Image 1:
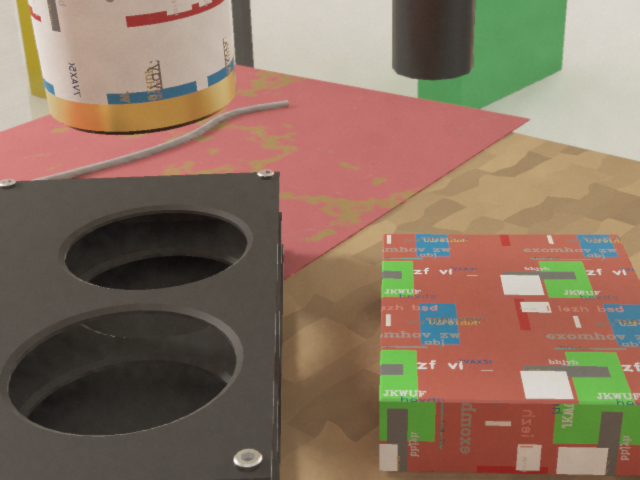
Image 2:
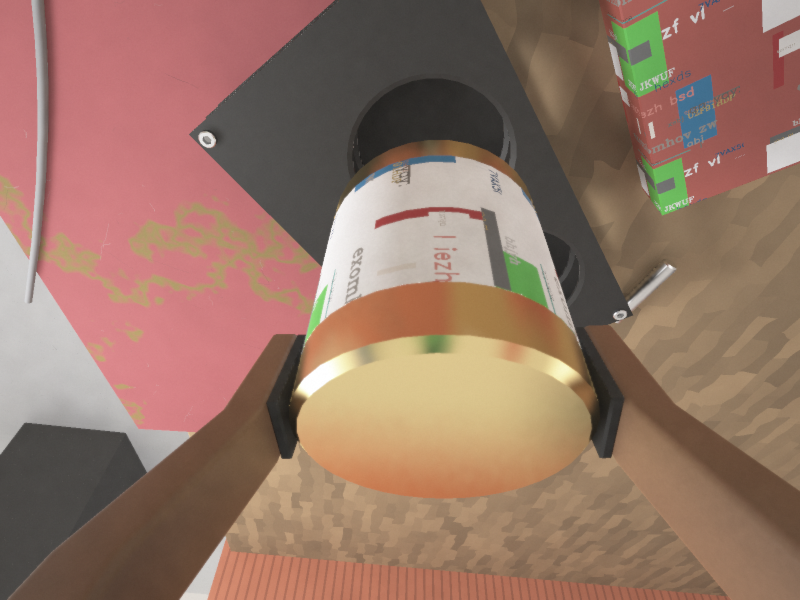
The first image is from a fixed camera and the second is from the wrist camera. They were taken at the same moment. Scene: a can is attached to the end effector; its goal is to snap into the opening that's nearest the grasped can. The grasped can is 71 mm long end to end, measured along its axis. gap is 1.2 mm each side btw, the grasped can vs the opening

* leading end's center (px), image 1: (144, 101)
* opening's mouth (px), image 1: (156, 243)
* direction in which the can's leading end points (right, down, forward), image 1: [0.05, 0.88, 0.47]
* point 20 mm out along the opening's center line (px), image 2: (431, 188)
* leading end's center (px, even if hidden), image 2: (433, 230)
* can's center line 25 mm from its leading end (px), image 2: (435, 285)
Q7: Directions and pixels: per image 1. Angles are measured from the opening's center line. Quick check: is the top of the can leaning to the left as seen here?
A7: Yes.
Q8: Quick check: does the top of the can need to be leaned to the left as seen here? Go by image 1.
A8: No.
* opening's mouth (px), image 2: (430, 163)
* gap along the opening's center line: 51 mm
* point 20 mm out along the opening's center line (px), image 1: (150, 190)
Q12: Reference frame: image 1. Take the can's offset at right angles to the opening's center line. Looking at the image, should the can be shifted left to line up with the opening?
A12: Yes
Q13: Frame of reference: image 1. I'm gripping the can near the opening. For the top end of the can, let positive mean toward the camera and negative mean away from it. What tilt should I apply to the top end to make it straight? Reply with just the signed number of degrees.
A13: -2
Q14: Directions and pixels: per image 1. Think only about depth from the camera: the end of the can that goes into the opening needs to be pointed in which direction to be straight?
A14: Toward the camera
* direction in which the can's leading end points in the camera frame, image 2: [0.04, -0.70, 0.71]
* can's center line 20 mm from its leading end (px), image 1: (136, 42)
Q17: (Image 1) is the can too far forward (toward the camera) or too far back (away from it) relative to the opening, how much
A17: too far back, 1 mm
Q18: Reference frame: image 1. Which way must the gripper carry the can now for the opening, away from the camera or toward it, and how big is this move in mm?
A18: Toward the camera, 1 mm.
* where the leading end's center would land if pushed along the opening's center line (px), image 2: (430, 159)
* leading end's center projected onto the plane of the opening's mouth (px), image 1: (160, 241)
